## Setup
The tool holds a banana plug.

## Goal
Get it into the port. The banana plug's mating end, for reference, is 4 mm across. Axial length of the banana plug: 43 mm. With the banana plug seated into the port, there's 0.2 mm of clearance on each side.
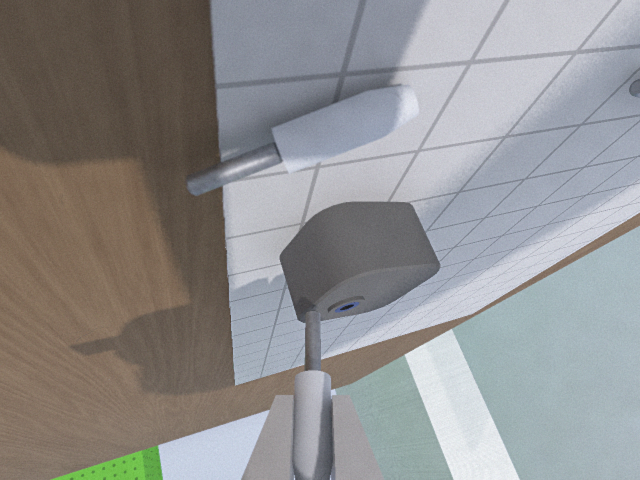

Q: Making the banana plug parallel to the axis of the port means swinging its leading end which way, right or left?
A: left

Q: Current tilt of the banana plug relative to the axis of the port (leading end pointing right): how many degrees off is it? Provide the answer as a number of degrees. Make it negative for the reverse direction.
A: +14

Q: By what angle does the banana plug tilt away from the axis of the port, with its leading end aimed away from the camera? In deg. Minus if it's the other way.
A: +20

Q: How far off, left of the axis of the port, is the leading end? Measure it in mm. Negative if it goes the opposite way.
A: +9.5

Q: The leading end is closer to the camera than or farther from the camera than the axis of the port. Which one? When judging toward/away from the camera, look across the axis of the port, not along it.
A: closer
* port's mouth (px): (347, 307)
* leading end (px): (312, 312)
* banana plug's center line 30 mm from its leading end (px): (312, 431)
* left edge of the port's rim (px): (339, 309)
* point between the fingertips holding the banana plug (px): (312, 406)
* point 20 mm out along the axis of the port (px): (371, 375)
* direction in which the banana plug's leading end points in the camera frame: [-0.01, -0.75, 0.66]
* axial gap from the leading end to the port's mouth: 0.7 mm
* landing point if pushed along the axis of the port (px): (312, 310)
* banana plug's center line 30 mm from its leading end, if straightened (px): (350, 430)
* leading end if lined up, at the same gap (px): (347, 309)
